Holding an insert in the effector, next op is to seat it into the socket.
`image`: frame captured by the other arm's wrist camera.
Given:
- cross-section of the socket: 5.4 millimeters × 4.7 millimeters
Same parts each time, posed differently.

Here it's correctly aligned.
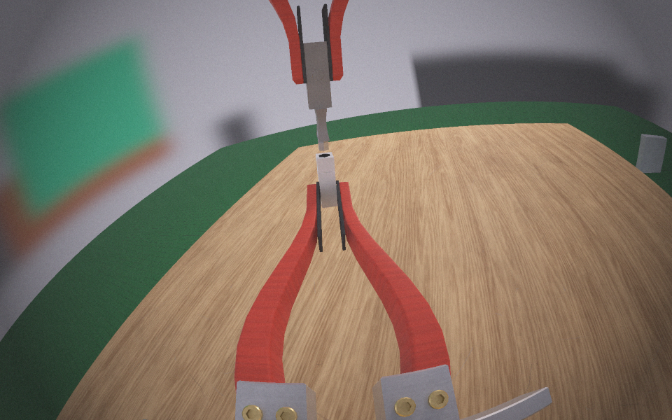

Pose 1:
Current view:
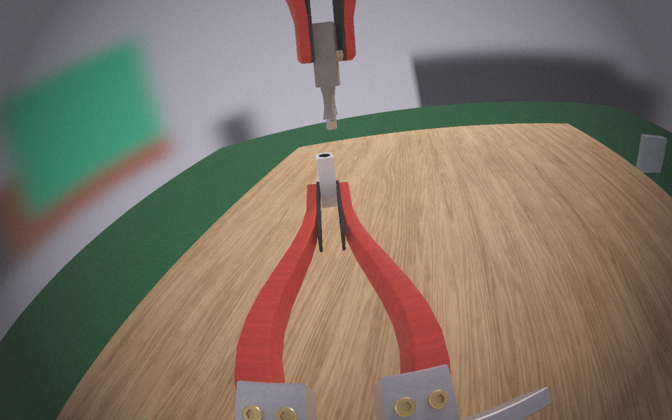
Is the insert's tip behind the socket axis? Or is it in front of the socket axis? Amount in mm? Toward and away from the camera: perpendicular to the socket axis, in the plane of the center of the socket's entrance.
2.4 mm behind

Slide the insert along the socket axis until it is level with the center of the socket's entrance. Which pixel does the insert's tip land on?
[333, 153]

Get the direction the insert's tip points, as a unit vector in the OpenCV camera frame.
[0.07, 0.86, 0.50]

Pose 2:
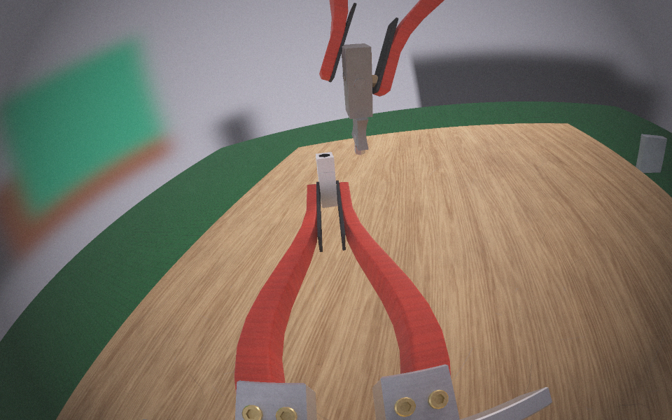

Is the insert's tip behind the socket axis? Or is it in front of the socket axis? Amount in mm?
1.1 mm in front

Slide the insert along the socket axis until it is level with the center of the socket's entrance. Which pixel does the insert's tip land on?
[360, 153]

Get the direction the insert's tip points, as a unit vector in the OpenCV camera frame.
[0.08, 0.70, 0.71]

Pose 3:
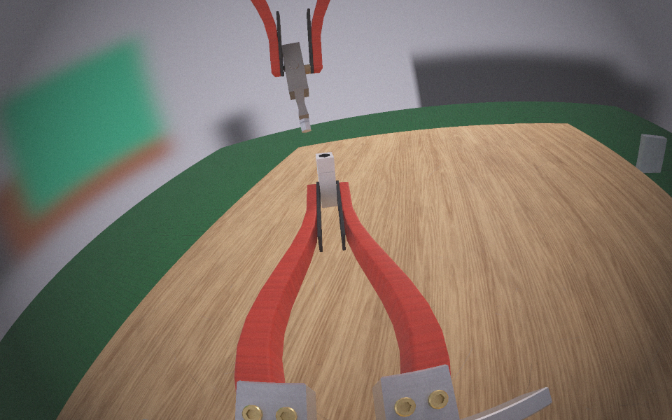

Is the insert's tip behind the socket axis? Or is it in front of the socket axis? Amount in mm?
6.9 mm behind

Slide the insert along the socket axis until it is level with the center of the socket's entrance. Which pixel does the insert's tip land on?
[308, 152]

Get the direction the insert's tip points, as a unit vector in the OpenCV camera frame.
[0.20, 0.98, 0.06]

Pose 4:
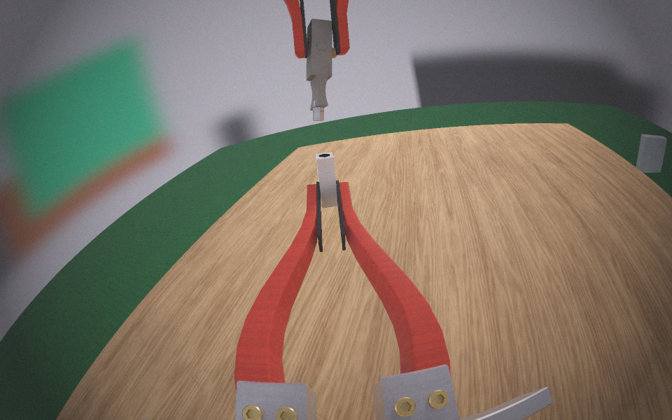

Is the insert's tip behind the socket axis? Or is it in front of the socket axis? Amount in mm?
0.5 mm behind

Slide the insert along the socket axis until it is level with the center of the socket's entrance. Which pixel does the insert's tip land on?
[321, 155]

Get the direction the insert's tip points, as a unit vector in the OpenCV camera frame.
[0.00, 0.97, 0.24]

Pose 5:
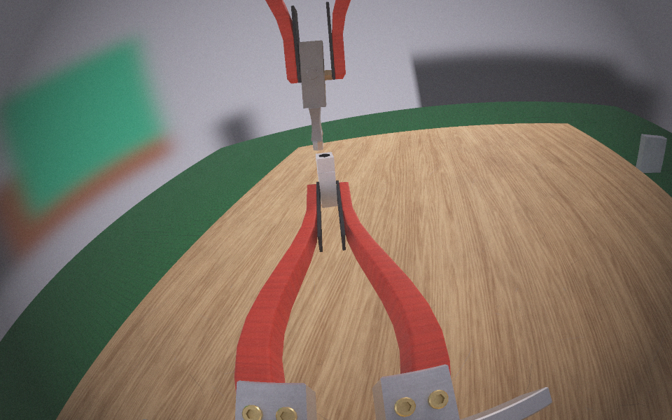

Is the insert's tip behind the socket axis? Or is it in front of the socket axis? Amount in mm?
0.7 mm in front

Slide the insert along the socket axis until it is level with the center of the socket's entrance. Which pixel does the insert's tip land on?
[319, 156]

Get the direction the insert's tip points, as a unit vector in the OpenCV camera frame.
[0.05, 0.87, 0.48]

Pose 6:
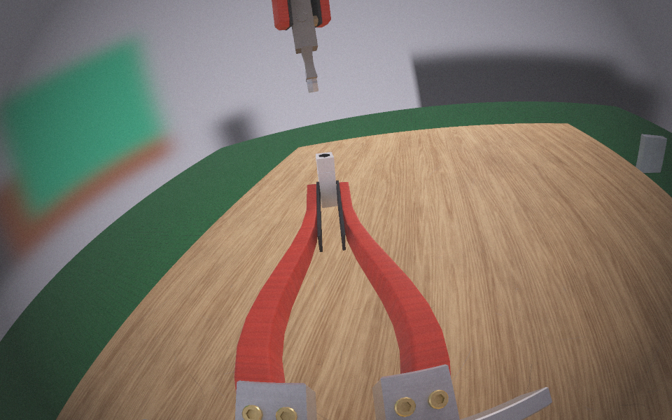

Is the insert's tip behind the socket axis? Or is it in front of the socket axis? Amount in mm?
2.3 mm behind

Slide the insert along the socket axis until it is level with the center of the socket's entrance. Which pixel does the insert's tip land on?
[319, 154]

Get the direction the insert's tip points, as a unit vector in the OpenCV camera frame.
[0.15, 0.90, 0.40]
